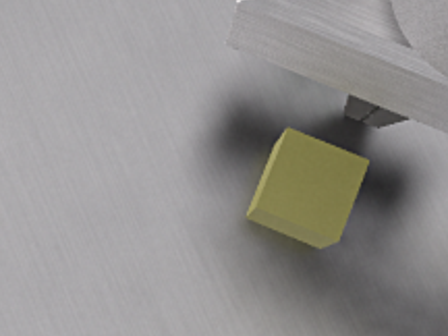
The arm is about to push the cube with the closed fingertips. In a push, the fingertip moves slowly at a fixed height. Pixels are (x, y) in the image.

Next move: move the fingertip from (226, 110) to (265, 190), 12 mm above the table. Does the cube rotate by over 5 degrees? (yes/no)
yes
